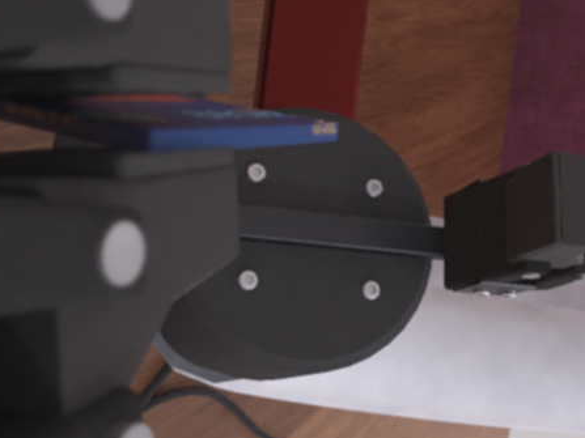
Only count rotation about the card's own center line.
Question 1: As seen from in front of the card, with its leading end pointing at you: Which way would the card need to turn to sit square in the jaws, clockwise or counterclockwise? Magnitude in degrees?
10° clockwise
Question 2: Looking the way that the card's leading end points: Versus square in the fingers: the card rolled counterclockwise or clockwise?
Clockwise
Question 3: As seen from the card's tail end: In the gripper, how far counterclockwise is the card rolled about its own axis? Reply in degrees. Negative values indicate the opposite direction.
-10
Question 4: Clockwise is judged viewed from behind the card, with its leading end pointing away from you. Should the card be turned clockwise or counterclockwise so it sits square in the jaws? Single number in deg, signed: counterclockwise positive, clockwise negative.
10
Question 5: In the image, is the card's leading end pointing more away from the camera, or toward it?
Away
